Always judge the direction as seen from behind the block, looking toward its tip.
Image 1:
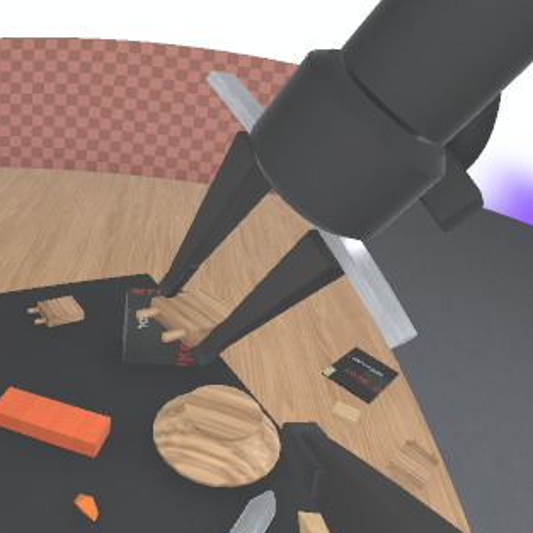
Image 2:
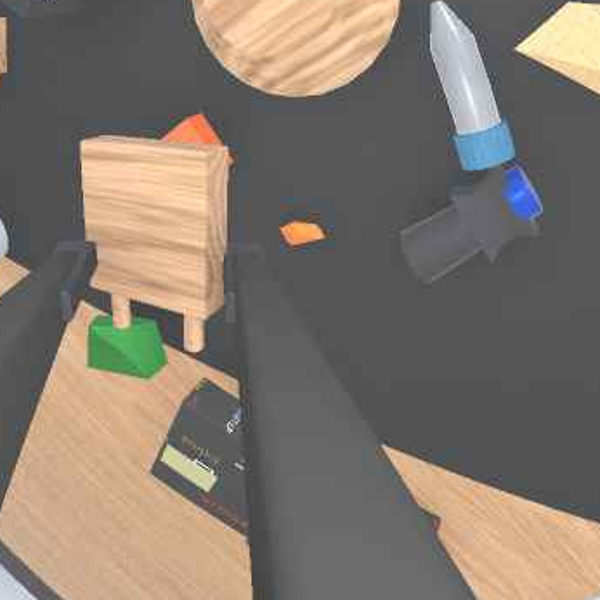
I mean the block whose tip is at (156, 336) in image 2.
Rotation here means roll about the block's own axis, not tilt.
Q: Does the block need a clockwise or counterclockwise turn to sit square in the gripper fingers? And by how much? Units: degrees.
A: 29° counterclockwise
